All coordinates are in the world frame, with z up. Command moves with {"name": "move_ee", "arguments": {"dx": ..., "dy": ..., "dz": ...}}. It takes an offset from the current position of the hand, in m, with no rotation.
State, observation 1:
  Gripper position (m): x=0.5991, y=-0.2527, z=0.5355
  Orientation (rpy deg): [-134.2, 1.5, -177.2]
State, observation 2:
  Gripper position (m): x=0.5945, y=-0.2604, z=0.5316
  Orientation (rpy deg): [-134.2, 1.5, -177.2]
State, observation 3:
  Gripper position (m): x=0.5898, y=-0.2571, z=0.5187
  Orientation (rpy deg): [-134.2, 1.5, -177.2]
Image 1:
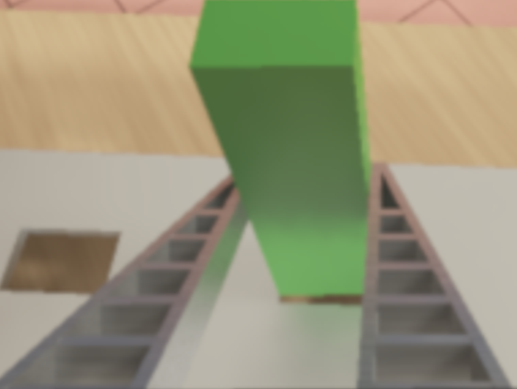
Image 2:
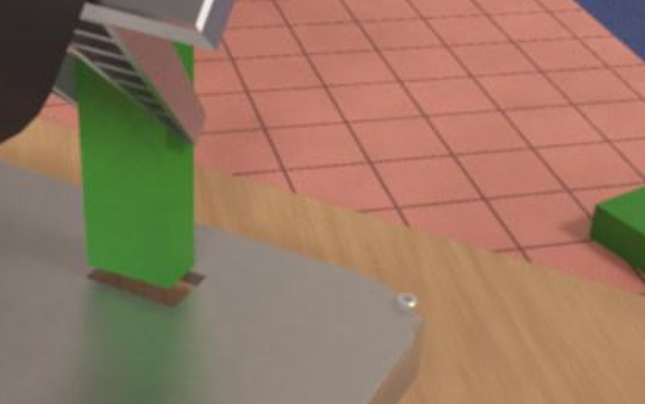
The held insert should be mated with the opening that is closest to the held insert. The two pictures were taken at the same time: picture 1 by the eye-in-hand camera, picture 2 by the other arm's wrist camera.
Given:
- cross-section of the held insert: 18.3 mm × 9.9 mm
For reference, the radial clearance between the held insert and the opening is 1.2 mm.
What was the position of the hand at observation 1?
x=0.5991, y=-0.2527, z=0.5355
